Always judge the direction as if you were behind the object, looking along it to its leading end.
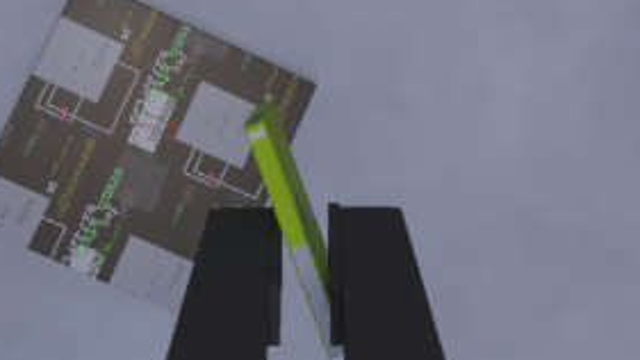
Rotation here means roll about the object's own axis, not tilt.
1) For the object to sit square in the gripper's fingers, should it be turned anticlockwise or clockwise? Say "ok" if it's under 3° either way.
Clockwise
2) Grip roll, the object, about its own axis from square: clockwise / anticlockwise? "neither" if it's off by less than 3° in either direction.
Anticlockwise
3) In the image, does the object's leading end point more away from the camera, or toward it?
Away
